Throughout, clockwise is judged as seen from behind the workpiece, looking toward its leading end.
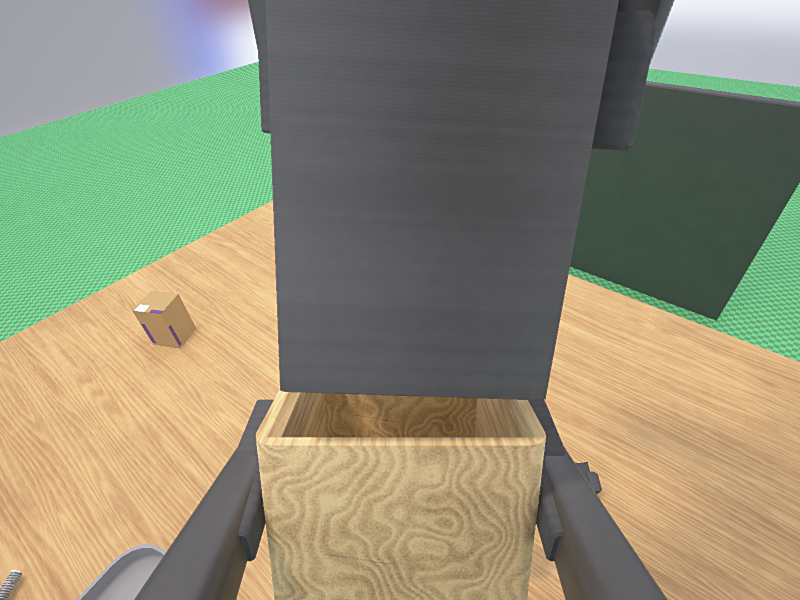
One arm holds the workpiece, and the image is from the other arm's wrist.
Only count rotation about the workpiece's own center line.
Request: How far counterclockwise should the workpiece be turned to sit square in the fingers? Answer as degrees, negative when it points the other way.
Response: -27
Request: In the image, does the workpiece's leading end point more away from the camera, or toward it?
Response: Away
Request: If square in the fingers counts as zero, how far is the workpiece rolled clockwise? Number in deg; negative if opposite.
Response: -27
